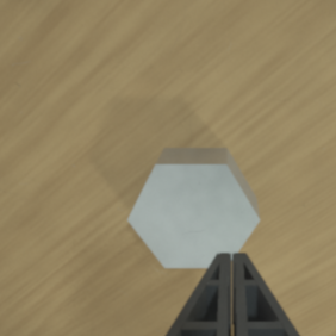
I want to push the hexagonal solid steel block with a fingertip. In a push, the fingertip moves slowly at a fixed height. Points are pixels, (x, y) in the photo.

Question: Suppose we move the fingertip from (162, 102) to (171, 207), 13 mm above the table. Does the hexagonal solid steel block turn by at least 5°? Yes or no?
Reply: Yes
